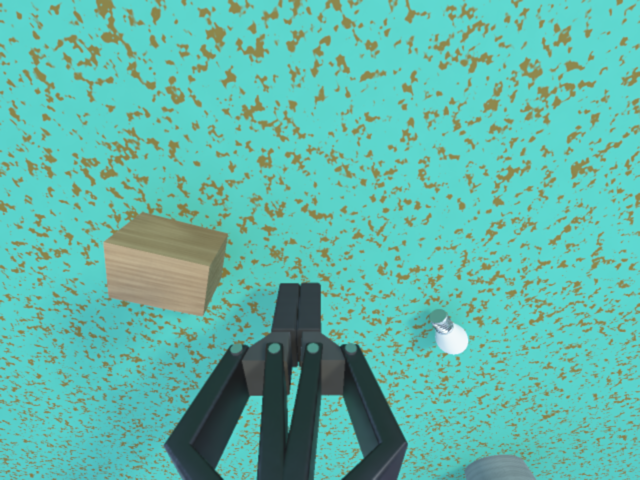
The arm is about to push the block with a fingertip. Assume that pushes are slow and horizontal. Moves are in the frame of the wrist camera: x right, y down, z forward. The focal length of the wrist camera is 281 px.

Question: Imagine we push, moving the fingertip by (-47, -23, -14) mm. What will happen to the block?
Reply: It slides, and turns counterclockwise by about 20° (seen from above).

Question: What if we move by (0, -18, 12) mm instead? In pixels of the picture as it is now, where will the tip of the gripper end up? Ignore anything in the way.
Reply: (302, 267)

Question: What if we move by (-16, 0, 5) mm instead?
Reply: (273, 299)

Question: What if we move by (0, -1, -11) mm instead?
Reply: (299, 304)

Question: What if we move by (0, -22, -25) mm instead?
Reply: (297, 266)

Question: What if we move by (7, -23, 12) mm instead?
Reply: (313, 258)
